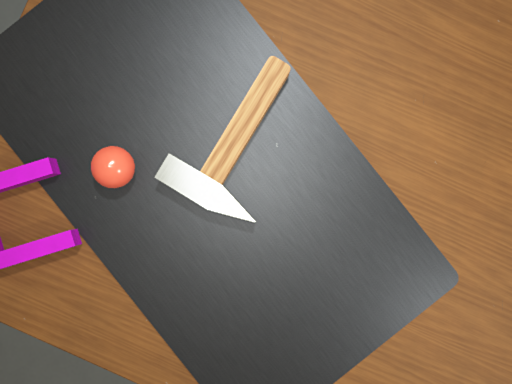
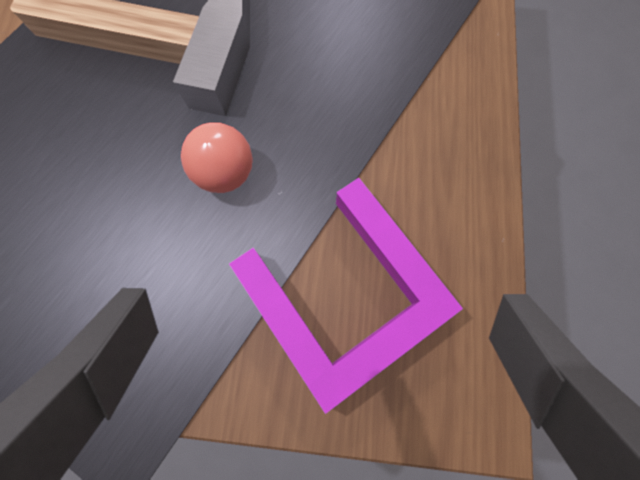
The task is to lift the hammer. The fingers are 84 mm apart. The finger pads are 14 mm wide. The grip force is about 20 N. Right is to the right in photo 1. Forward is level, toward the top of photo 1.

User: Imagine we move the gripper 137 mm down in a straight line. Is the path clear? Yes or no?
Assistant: No
